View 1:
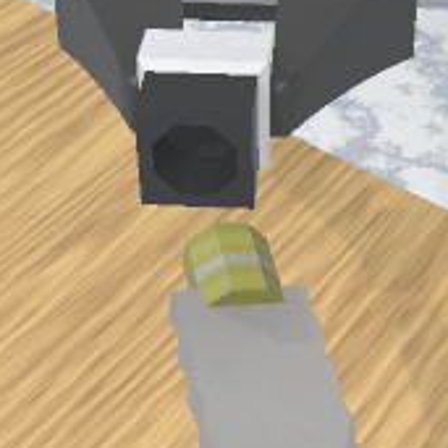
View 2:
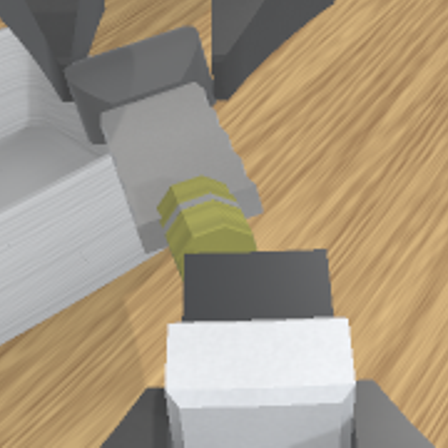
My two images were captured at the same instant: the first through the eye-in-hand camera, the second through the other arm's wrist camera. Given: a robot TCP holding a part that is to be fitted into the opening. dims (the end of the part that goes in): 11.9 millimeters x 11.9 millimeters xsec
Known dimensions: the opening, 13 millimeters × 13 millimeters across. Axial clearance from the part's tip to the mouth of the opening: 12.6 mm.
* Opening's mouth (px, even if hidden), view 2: (257, 295)
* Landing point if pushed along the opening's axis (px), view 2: (218, 327)
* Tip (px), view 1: (223, 248)
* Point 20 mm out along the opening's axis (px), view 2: (253, 192)
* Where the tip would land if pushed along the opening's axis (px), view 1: (231, 197)
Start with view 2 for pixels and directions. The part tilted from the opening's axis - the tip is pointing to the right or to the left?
Right
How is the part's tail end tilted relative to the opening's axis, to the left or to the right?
Left
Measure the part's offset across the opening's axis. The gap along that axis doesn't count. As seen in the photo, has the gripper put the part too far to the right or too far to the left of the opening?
It has put it too far to the left.
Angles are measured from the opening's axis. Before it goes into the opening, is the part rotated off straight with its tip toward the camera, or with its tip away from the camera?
It's rotated with its tip toward the camera.
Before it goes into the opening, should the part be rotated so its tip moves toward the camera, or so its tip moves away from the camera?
It should be rotated so its tip moves away from the camera.
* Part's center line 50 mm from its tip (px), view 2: (146, 95)
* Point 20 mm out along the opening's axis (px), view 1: (178, 243)
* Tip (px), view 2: (218, 260)
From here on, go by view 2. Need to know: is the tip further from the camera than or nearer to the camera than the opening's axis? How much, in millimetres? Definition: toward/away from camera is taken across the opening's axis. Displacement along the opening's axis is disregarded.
Further, 6.9 mm
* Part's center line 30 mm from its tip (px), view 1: (270, 414)
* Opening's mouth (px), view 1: (195, 160)
